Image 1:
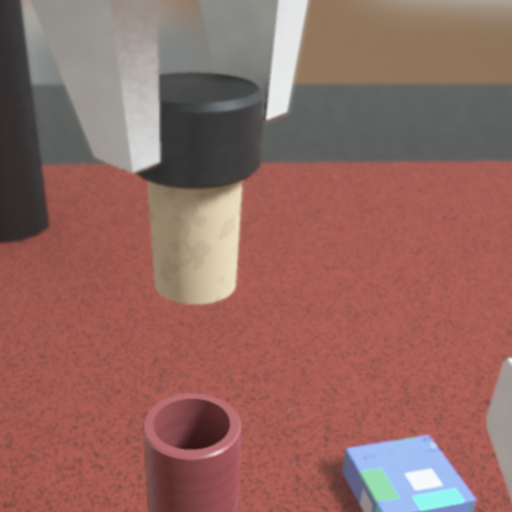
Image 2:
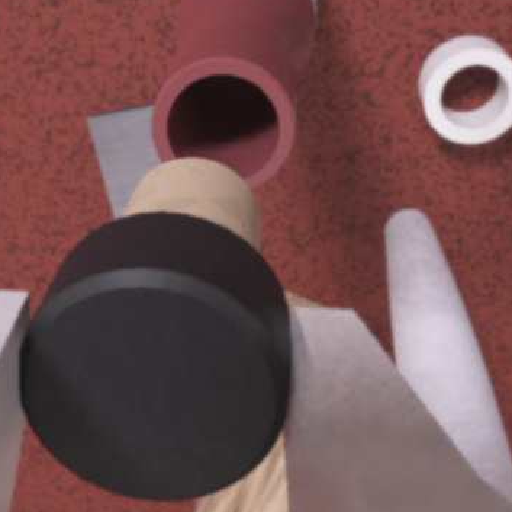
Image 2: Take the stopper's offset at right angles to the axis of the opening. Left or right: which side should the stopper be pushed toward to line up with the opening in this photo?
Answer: right
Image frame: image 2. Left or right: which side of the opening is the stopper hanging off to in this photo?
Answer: left
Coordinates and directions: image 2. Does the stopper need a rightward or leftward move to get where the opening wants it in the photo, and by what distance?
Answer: Rightward, 0.8 mm
